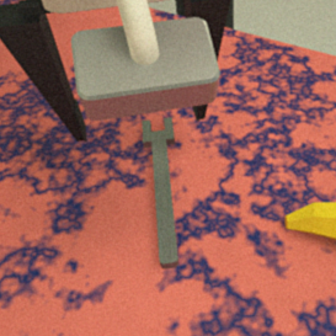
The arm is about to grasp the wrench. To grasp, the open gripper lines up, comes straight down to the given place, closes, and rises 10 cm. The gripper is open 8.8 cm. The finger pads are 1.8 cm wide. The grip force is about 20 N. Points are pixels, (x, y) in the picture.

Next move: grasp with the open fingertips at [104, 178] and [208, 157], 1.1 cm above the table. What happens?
The fingers miss it, and close on air.
